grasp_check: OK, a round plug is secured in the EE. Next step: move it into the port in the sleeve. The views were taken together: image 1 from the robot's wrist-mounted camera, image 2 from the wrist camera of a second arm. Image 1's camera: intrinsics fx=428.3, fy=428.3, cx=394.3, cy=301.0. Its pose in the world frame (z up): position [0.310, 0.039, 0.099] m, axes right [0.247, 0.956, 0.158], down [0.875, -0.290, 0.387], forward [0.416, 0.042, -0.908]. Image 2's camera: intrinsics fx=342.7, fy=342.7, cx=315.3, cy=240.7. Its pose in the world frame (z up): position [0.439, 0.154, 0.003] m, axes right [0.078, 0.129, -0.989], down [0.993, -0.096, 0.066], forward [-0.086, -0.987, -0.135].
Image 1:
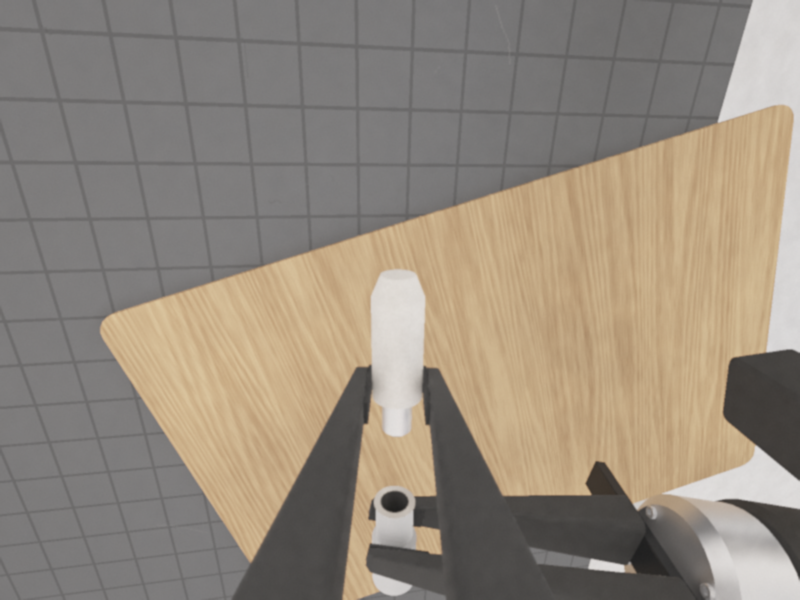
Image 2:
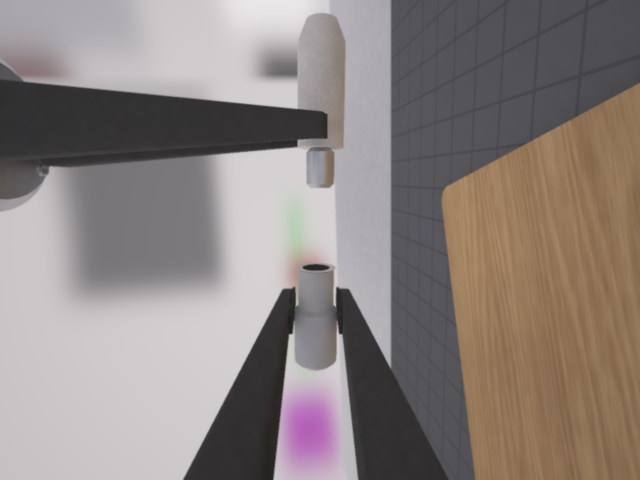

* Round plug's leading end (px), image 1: (396, 430)
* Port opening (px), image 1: (394, 501)
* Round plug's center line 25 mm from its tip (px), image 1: (397, 365)
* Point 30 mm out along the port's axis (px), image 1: (395, 432)
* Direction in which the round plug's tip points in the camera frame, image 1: [-0.01, 0.94, 0.34]
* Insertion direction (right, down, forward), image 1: [-0.01, 0.94, 0.35]
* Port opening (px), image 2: (316, 267)
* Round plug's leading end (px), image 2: (320, 187)
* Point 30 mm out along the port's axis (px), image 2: (316, 187)
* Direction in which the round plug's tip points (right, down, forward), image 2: [-0.01, 0.99, 0.17]
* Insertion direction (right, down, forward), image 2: [-0.01, 0.99, 0.17]
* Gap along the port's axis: 29.7 mm
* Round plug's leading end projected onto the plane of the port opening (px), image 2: (319, 267)
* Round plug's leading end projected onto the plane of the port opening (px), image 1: (396, 498)
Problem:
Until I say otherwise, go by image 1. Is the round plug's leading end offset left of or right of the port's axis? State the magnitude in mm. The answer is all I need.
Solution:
0.5 mm right
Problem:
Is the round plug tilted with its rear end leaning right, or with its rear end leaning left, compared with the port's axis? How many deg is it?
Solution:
0.1° left
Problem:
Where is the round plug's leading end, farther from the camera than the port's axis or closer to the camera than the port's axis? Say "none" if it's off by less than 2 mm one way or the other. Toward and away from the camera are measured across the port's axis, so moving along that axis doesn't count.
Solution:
none
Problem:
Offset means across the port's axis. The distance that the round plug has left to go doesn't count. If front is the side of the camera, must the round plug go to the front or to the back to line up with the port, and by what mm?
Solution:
To the front, 1.4 mm.
